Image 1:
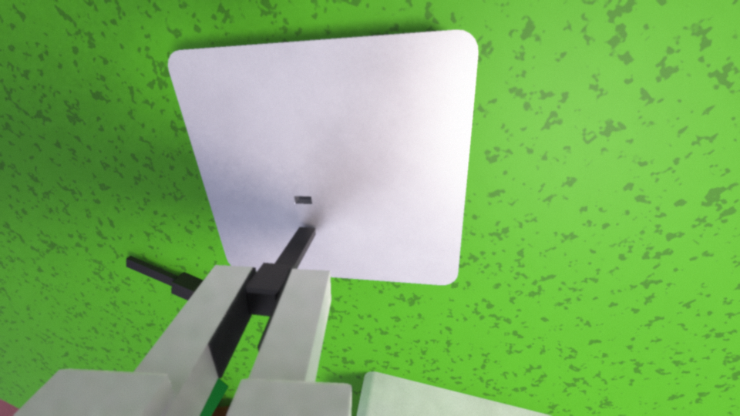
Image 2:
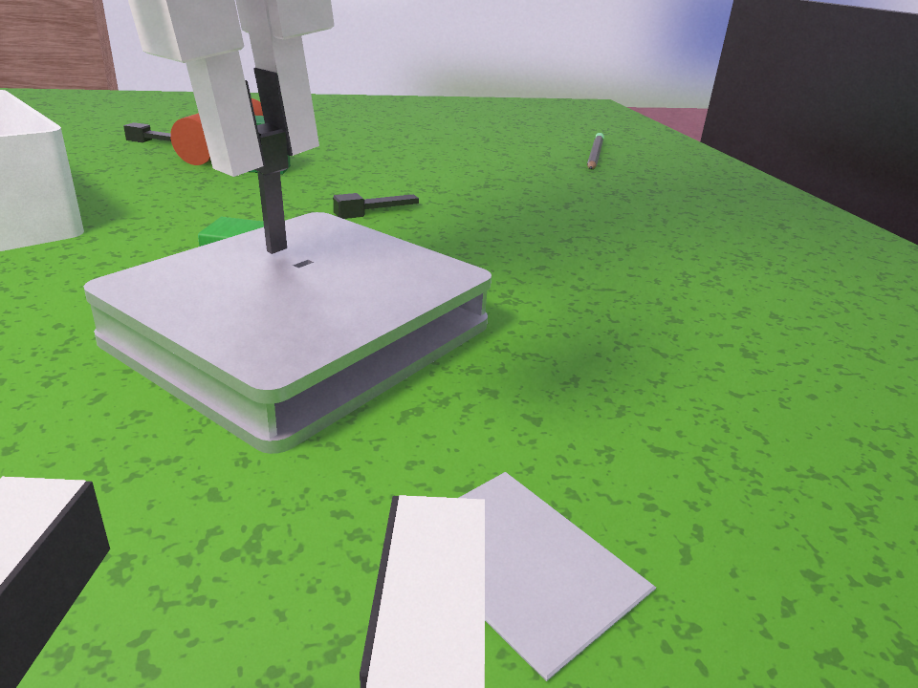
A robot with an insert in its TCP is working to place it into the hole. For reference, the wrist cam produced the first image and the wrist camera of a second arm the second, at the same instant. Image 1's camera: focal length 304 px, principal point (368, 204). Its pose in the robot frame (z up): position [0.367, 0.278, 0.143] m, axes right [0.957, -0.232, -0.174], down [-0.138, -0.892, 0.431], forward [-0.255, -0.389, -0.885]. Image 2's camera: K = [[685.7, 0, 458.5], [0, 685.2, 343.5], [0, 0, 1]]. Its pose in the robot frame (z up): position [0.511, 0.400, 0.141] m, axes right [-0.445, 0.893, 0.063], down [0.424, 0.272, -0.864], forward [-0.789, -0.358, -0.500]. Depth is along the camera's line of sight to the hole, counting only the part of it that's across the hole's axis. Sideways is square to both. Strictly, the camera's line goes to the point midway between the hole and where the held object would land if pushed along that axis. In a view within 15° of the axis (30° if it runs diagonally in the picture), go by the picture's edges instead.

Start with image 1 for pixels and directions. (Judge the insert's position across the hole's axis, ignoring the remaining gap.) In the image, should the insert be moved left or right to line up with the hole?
Left
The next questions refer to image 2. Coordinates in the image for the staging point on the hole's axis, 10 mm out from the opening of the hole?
(301, 240)
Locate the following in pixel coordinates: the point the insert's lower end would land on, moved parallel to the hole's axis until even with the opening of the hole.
(277, 253)
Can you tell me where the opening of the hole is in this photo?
(303, 263)
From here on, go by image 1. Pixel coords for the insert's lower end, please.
(307, 230)
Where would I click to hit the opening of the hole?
(303, 200)
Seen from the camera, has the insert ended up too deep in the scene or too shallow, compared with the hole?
Too deep
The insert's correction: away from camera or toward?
Toward the camera.
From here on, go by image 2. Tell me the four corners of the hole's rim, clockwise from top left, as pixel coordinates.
(292, 265), (307, 259), (314, 262), (298, 267)
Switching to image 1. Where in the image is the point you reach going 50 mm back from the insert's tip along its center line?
(264, 301)
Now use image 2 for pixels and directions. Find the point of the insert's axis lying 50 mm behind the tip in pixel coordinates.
(264, 132)
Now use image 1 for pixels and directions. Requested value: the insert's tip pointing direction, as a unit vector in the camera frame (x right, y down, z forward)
[0.10, -0.38, 0.92]
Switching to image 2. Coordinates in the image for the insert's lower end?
(277, 249)
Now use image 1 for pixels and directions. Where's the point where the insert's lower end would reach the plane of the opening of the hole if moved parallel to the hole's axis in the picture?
(308, 228)
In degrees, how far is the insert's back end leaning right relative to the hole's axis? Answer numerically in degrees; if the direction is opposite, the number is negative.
1
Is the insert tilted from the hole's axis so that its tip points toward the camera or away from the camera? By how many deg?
Away, 5°
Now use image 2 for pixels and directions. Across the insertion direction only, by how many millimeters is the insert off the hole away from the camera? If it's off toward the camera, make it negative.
+11 mm
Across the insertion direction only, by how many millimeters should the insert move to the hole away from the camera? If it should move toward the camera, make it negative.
-11 mm
